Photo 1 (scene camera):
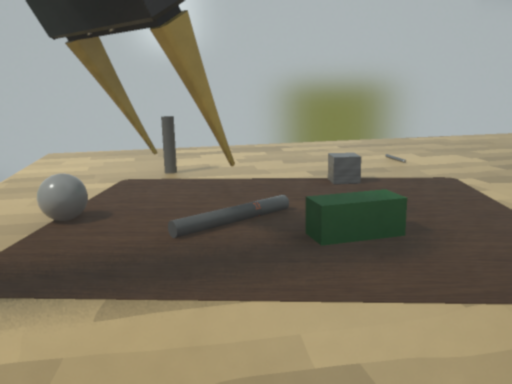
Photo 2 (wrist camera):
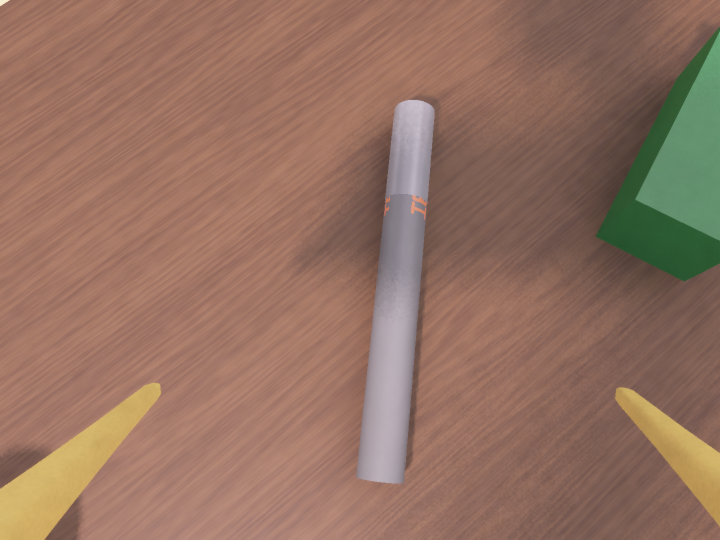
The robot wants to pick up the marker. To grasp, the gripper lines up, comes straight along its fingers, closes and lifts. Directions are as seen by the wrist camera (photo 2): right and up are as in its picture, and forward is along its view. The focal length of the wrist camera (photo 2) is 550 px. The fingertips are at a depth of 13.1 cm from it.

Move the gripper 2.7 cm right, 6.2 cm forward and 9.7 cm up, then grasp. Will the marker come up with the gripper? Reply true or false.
false

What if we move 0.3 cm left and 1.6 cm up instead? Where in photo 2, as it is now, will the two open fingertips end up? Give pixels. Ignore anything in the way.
(149, 323) and (603, 326)

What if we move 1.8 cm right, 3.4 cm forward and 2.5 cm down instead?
(259, 448) and (622, 453)

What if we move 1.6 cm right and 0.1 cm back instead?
(226, 390) and (685, 394)

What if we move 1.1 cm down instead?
(160, 436) and (615, 442)
